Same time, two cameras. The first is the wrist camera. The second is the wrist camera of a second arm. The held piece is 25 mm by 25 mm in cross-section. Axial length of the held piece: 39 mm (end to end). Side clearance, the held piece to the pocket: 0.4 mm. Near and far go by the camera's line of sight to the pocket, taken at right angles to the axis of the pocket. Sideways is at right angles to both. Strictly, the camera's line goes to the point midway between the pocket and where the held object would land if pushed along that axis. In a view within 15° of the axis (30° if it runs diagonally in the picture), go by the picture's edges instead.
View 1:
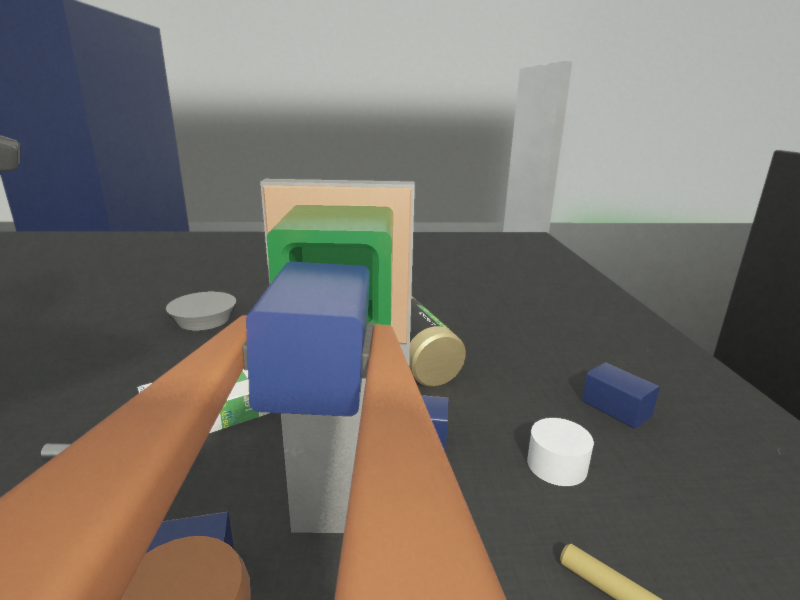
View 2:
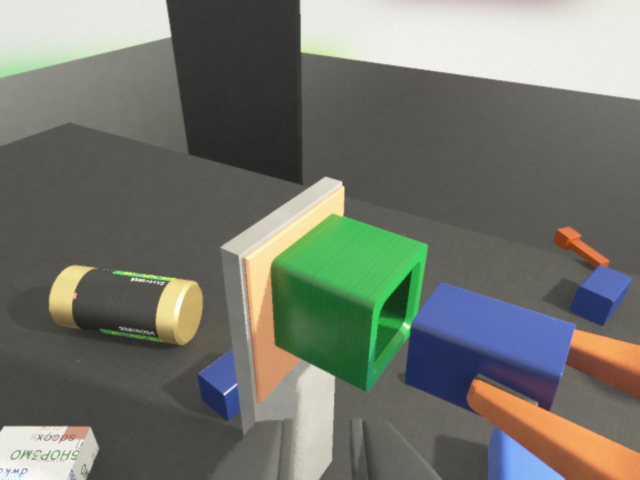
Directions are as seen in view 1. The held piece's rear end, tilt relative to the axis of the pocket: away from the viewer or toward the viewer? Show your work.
If it were straight, the held piece would be seen about 25° from end-on
It's seen about 22° from end-on
Its rear end leans 25 - 22 = 3° toward the viewer, so its leading end points away from the viewer
=> toward
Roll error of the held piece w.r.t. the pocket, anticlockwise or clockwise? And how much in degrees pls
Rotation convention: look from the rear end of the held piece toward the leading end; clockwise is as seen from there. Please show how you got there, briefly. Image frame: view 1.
Across its leading end, its midline runs from [283, 301] to [368, 306]
Matched to the pocket, that would run from [283, 303] to [368, 304]
So it's rolled about 3° clockwise
=> clockwise, 3°
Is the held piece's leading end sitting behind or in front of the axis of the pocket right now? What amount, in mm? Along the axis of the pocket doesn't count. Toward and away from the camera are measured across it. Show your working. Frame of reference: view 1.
View 1: leading end at [326, 304], pocket at [331, 289]
View 2: leading end at [423, 332], pocket at [397, 317]
Let g be the gap along the axis, d the offset away from view 1's camera, and s the offset to the right in view 1
s ≈ 0.1 mm
In view 1 it looks 4.7 mm out along the axis: 0.39 g + 0.92 d = 4.7
In view 2 it looks 9.0 mm out along the axis: 0.96 g + 0.11 d + 0.25 s = 9.0
Solving: g = 9.2 mm, d = 1.2 mm
=> behind, 1.2 mm
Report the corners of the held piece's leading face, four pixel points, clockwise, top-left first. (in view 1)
[283, 260], [370, 266], [366, 344], [284, 340]
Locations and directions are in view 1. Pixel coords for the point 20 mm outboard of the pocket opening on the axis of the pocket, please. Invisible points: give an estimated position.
[321, 315]
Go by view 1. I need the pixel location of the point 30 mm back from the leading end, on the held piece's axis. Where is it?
[310, 348]
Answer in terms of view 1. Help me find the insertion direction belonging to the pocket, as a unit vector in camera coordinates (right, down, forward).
[0.00, -0.38, 0.93]
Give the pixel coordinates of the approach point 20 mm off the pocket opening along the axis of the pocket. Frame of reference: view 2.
[457, 342]
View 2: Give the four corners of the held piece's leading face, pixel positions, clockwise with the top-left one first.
[442, 279], [433, 340], [403, 386], [410, 321]
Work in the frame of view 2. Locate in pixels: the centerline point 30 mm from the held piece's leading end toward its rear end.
[523, 368]
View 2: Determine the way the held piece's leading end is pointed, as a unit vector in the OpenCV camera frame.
[-0.84, -0.26, 0.47]
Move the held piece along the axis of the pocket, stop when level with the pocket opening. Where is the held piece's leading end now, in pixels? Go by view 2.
[396, 320]
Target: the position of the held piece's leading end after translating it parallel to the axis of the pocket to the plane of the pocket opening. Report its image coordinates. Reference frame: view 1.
[330, 292]
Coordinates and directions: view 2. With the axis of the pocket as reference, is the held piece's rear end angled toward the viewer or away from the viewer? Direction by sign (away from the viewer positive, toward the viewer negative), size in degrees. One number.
-1
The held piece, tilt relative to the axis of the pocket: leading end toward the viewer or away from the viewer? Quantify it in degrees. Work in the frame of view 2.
away, 1°
